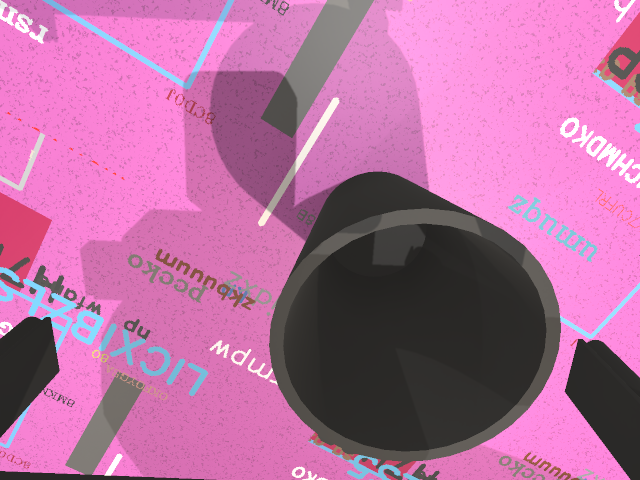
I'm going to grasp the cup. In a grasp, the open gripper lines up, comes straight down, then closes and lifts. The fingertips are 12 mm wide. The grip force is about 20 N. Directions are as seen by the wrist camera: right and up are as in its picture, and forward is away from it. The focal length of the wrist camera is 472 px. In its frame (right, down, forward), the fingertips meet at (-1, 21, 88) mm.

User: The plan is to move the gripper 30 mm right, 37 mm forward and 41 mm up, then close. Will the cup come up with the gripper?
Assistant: No.

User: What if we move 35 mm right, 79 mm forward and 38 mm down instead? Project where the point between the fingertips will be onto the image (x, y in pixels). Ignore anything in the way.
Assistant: (415, 407)

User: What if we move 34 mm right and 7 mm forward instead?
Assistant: (484, 348)
